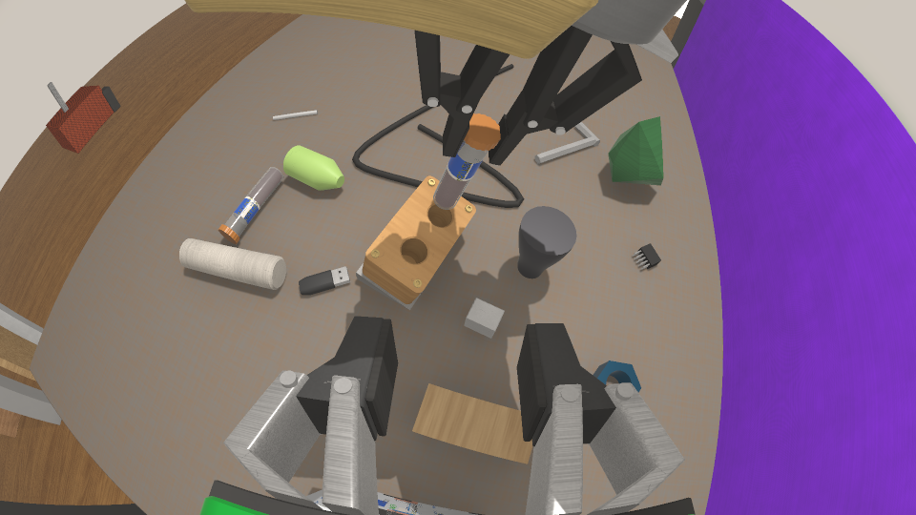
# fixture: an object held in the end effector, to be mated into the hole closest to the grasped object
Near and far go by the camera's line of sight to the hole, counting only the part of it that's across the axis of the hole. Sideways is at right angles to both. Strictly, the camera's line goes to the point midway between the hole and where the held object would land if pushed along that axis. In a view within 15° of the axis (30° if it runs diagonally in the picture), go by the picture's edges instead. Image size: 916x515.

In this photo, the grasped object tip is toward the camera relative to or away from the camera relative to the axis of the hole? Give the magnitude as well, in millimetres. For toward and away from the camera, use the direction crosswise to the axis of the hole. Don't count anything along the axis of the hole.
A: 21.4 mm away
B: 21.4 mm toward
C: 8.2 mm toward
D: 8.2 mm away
D
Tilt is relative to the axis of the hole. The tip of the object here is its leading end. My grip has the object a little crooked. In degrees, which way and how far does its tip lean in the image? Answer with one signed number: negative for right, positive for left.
-2.1°
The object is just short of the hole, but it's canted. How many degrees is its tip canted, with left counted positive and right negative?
-2.1°
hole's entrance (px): [440, 214]
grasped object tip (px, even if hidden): [444, 199]
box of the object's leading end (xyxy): [434, 190, 455, 209]
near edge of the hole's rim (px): [434, 224]
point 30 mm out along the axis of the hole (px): [454, 193]
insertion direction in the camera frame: [-0.32, 0.33, 0.89]
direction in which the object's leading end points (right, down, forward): [-0.28, 0.34, 0.90]
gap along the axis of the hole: 6.3 mm
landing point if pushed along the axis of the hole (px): [442, 203]
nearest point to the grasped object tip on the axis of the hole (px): [443, 210]
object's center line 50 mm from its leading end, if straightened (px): [470, 158]
